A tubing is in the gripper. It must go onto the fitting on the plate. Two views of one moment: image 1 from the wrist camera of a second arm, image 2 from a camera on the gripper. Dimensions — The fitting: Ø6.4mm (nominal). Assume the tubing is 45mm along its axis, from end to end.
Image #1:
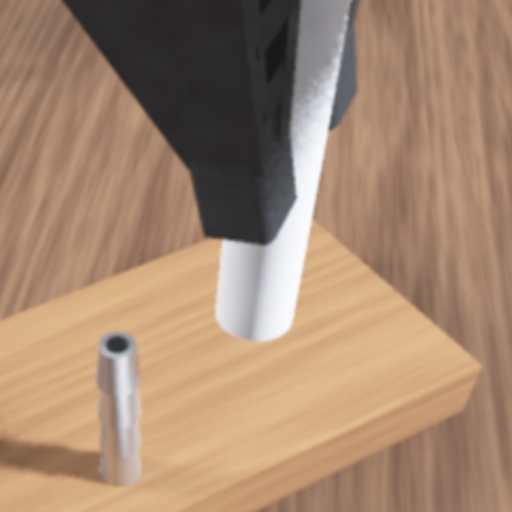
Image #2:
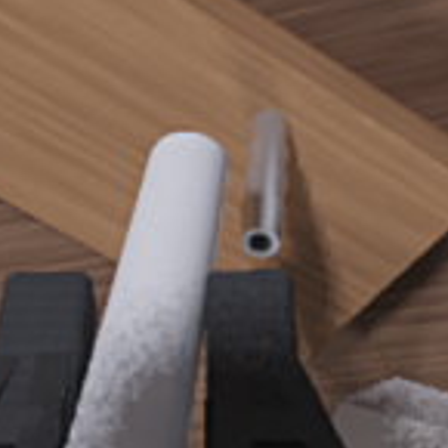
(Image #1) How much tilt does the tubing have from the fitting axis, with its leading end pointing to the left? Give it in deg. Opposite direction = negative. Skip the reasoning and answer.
0
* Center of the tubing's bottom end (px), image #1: (253,315)
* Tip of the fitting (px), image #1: (117,344)
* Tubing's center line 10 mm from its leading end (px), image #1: (261,254)
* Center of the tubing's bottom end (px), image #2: (189,164)
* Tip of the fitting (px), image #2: (260,242)
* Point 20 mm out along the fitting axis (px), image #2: (250,360)
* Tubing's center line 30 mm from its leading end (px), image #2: (147,358)
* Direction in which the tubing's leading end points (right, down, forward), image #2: [0.10, -0.51, 0.85]
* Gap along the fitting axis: 4.2 mm
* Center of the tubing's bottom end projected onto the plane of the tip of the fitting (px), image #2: (193,144)
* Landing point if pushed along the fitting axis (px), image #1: (250,339)
